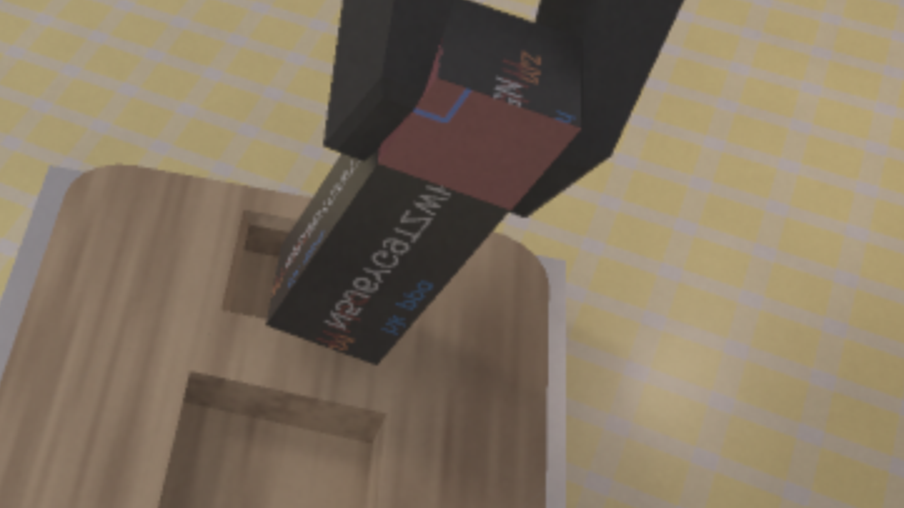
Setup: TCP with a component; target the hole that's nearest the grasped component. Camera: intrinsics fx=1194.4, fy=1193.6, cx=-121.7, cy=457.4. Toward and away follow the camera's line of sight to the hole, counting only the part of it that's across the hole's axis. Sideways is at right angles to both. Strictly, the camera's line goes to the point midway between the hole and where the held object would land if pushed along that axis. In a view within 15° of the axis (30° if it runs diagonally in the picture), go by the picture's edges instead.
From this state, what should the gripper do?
Tilt the component's top 12° left, pivoting on its bottom. Move the component 4.4 mm left and 11.5 mm away from the camera. Then slide it straight in.
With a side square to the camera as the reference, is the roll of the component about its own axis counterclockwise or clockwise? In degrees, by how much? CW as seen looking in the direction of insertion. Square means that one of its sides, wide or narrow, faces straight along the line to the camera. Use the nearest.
19° counterclockwise
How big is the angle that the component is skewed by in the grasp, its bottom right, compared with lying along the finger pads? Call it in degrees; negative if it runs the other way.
0
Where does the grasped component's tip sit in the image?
(327, 304)
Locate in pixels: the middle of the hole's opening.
(307, 272)
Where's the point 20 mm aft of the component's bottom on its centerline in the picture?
(396, 211)
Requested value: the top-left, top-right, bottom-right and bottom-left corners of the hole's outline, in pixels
(251, 217), (379, 241), (367, 332), (232, 305)
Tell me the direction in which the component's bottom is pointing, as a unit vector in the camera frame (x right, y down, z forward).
[-0.15, 0.52, 0.84]
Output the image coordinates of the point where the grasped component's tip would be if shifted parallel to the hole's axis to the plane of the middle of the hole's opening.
(316, 331)
